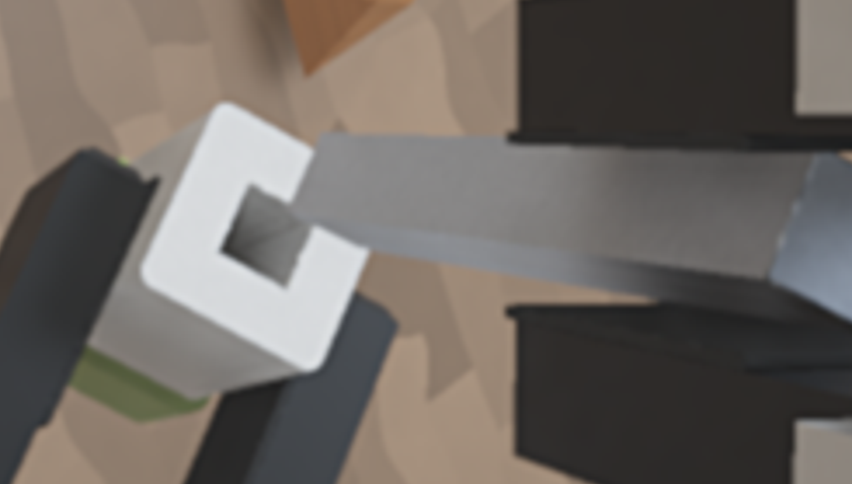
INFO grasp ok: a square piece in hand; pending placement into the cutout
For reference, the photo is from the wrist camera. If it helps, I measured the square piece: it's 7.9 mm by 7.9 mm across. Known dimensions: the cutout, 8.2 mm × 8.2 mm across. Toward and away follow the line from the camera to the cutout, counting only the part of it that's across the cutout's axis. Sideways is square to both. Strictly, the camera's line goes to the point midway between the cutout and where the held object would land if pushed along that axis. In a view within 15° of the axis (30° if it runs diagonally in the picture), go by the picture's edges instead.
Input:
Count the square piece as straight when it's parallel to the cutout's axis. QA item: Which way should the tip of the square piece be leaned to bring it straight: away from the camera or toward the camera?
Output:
The tip should be leaned 8° toward the camera.
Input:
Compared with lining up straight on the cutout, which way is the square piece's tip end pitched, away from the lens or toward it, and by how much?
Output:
Away from the lens, 8°
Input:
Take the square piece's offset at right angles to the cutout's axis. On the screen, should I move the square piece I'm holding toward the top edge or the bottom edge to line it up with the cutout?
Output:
bottom
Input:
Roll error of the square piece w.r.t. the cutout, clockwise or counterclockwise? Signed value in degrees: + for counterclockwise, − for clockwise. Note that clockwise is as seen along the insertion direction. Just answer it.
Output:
3
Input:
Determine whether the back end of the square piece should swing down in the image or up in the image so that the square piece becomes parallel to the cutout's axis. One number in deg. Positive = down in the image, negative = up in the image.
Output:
-10
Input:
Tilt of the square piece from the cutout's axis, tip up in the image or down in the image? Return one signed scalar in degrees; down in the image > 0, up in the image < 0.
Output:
-10
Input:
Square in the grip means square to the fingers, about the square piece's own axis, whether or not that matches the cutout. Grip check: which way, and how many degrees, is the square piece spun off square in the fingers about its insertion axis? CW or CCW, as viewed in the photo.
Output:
CW 25°
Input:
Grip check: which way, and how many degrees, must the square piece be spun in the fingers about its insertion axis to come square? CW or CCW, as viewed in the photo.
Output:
CCW 25°
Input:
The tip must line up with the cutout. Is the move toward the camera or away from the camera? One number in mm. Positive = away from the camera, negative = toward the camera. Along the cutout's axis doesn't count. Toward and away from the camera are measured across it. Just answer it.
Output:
1.2
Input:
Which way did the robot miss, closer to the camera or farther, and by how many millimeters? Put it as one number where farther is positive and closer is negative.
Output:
-1.2 mm
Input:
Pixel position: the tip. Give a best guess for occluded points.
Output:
(339, 190)
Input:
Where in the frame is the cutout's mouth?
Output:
(267, 235)
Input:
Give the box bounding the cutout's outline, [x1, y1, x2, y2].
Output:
[217, 181, 317, 290]
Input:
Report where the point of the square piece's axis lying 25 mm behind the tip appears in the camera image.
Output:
(447, 201)
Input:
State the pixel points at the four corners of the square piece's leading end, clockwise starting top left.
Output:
(320, 132), (394, 169), (359, 248), (284, 211)
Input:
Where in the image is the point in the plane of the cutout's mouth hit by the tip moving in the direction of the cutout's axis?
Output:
(253, 229)
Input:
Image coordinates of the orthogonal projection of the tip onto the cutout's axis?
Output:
(355, 197)
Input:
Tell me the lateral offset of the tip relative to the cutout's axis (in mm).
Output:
1.7 mm
